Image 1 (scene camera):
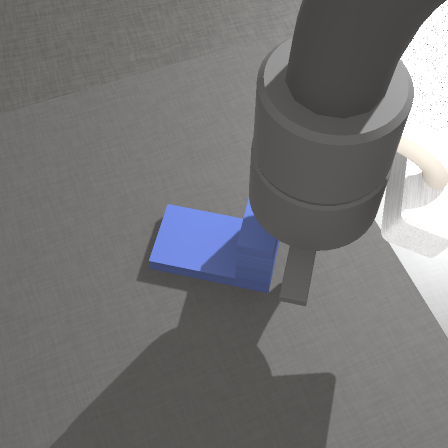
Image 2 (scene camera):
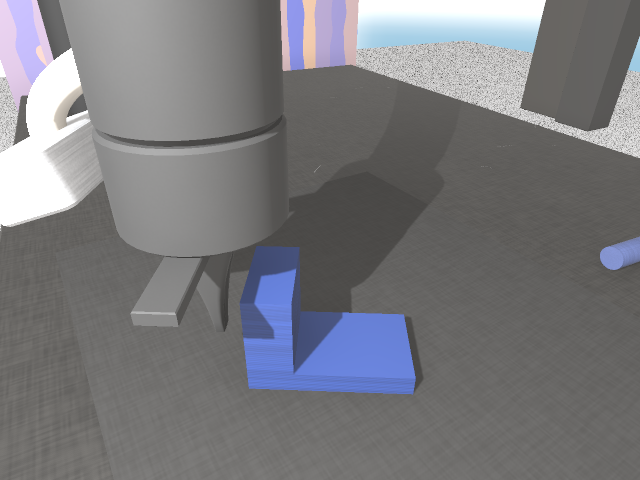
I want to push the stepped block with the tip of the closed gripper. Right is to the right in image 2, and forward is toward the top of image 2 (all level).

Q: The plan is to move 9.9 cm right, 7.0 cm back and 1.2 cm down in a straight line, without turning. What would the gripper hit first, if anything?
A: The stepped block
